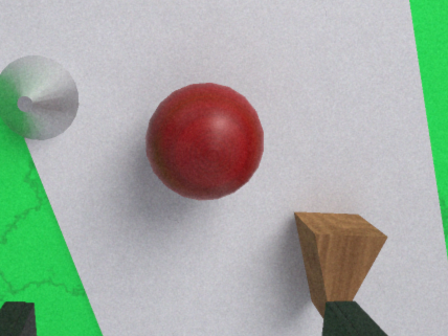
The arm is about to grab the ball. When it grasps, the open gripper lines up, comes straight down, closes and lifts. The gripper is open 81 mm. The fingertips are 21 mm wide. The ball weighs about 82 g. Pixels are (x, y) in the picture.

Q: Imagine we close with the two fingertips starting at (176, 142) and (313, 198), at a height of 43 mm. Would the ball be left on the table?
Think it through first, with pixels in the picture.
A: Way in: a finger hits the ball at (181, 141).
Answer: Yes.
